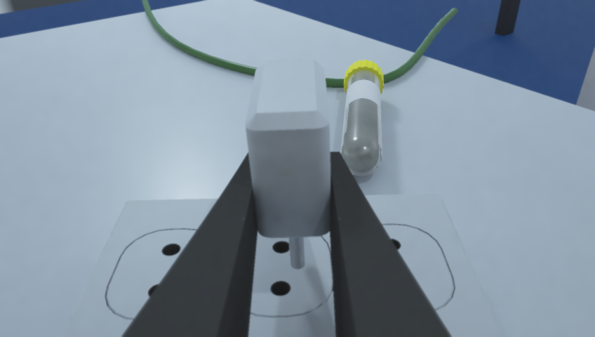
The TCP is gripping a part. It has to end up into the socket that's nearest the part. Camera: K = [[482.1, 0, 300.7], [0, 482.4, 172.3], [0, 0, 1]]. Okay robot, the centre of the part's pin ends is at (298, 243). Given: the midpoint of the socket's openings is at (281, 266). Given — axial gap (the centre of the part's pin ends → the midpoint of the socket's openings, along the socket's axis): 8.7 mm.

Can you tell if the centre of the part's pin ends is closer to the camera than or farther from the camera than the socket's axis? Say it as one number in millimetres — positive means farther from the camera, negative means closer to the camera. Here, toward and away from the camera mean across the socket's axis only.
+1.0

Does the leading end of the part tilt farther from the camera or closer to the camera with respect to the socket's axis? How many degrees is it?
1° farther

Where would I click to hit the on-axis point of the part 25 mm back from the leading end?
(294, 179)

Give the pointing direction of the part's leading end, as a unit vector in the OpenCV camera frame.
[0.04, 0.82, 0.56]

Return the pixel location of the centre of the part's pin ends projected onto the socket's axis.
(280, 246)

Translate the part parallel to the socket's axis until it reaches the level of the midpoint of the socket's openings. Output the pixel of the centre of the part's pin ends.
(298, 263)
